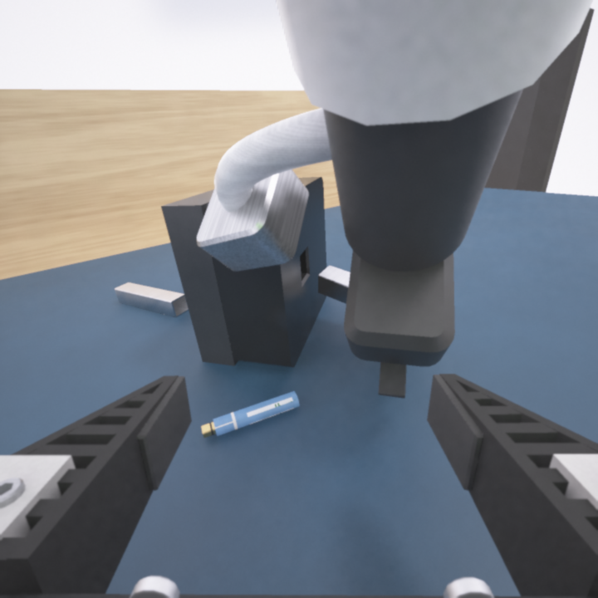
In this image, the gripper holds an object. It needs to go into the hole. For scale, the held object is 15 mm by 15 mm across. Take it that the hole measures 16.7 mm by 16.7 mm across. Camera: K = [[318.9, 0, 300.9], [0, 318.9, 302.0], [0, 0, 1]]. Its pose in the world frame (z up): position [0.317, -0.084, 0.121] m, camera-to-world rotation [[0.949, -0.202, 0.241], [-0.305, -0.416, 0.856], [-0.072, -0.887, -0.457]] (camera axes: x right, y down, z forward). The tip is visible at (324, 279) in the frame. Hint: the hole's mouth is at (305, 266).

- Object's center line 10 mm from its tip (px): (336, 283)
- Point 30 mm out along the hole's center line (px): (353, 267)
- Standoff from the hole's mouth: 7.9 mm
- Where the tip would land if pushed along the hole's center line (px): (312, 278)
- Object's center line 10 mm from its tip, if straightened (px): (338, 279)
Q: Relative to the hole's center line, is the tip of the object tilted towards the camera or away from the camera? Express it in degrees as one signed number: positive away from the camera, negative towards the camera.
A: +14
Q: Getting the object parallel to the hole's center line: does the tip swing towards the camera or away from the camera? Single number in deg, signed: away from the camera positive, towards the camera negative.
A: -14
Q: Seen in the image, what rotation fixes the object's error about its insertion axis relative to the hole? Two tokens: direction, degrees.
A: clockwise 10
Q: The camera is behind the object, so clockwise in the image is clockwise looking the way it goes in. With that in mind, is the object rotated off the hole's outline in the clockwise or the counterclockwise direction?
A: It's rotated off in the counterclockwise direction.
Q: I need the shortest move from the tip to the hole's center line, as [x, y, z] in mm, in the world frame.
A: [-9.0, -13.6, 15.5]
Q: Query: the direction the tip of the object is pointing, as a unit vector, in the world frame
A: [-0.60, 0.78, 0.16]
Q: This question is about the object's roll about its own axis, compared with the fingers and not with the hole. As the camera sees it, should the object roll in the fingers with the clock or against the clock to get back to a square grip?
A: against the clock
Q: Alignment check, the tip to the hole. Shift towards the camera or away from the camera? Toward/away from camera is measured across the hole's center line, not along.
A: Towards
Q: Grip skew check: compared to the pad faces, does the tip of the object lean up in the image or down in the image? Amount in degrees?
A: Up, 21°
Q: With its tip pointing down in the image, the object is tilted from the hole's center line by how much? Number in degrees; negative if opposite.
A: -16
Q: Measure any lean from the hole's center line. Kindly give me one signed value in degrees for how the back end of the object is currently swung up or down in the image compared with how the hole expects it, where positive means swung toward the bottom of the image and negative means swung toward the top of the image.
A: +16°
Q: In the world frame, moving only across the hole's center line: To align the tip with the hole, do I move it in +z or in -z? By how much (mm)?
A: +z, 15.5 mm
